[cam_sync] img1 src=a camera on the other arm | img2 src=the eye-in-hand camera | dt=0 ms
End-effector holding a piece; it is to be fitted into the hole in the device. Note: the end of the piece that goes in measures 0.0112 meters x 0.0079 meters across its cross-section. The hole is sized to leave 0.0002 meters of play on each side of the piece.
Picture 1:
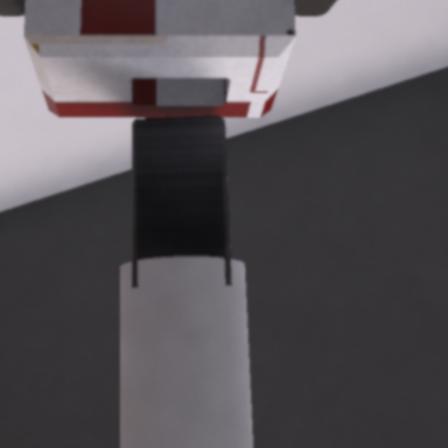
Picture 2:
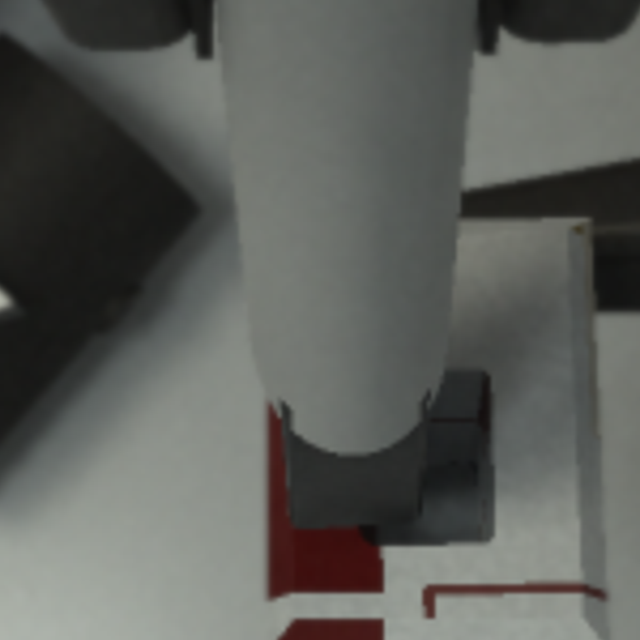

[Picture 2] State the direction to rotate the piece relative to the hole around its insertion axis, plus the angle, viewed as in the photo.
clockwise, 3°
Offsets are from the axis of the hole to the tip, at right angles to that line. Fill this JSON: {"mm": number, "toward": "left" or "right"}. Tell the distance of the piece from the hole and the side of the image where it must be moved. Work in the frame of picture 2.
{"mm": 4.6, "toward": "right"}
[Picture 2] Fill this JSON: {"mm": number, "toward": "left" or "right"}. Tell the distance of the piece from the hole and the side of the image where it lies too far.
{"mm": 4.6, "toward": "left"}
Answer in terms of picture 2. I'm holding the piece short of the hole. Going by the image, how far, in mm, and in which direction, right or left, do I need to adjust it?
4.6 mm, right
